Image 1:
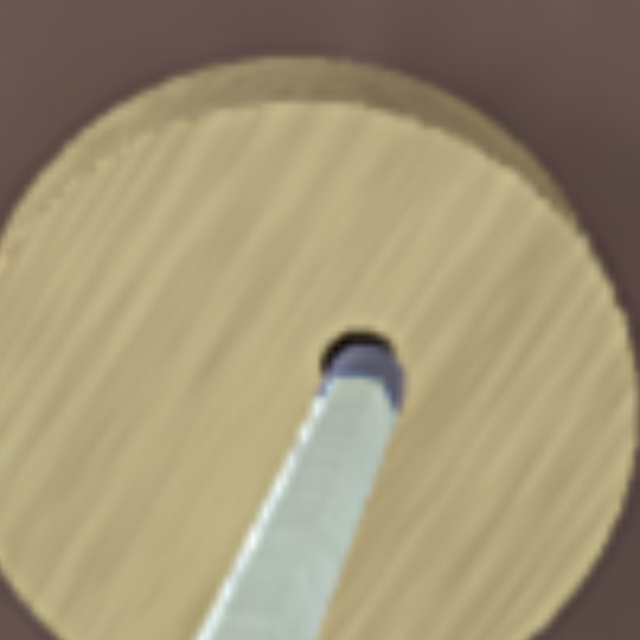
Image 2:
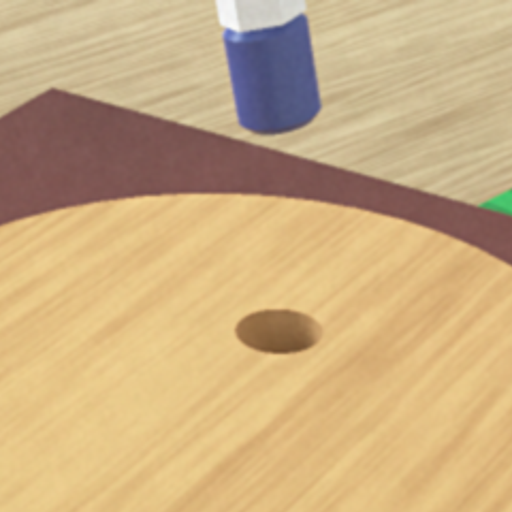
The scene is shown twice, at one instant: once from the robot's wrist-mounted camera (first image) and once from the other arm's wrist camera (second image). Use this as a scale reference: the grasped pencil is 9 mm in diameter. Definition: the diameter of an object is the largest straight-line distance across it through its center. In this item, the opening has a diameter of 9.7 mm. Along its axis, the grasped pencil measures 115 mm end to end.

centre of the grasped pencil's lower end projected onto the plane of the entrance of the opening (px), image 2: [275, 299]
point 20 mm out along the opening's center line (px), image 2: [285, 164]
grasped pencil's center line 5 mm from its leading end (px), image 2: [273, 77]
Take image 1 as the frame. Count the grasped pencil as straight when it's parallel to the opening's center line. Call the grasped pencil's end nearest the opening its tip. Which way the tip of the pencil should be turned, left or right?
It should be turned to the left.
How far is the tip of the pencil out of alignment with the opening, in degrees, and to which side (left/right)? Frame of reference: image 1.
10 degrees, right
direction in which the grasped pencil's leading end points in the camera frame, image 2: [0.21, 0.84, 0.50]
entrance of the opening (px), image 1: [359, 365]
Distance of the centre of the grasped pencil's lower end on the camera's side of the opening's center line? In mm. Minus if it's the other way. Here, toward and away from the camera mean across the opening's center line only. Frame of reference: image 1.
6.9
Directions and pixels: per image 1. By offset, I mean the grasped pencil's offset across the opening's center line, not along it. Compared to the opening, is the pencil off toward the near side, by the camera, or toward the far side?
Toward the near side, 6.9 mm.
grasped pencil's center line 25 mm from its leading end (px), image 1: [336, 454]
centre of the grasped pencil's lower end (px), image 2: [281, 122]
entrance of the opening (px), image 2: [278, 331]
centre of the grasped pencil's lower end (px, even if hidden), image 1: [368, 381]
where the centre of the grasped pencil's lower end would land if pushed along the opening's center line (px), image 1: [357, 312]
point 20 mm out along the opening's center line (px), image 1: [370, 432]
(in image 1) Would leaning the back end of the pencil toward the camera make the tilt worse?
Yes
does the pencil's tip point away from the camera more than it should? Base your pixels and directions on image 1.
yes
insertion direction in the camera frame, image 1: [-0.10, -0.31, 0.95]
